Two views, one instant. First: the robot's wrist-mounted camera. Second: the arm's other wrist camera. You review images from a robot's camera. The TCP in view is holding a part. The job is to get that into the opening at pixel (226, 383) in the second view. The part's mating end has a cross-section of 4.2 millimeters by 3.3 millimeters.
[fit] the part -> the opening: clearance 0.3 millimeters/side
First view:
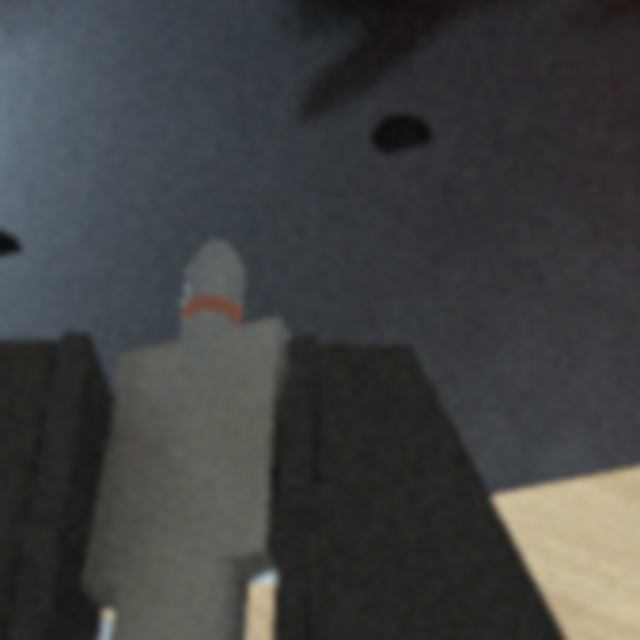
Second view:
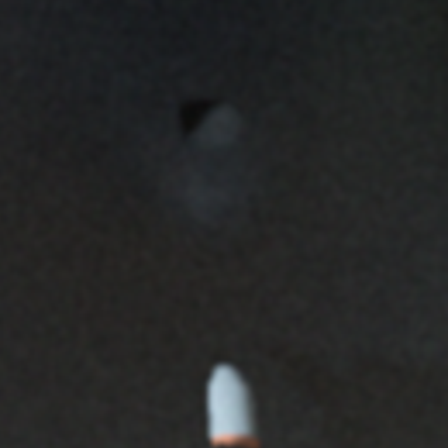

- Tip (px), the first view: (219,248)
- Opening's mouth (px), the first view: (401,136)
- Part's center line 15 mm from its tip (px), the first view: (201,414)
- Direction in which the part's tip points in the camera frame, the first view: [-0.01, -0.70, 0.71]
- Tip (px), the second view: (224,372)
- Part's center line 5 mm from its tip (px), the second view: (228,429)
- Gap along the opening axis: 7 mm
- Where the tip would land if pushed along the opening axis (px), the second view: (218,298)
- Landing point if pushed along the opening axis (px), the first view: (225,183)
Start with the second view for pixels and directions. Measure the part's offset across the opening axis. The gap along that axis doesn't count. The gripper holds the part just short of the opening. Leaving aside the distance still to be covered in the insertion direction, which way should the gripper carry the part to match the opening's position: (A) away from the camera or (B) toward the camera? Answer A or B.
A
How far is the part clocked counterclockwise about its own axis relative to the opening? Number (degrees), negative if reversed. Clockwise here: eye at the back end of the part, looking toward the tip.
0
